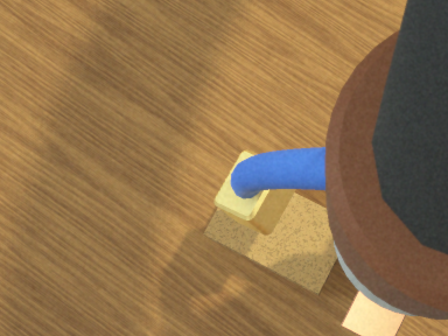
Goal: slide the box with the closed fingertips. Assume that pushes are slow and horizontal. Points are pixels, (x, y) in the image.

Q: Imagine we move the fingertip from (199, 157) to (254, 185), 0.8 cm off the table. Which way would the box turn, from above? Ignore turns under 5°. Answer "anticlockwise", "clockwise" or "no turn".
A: clockwise
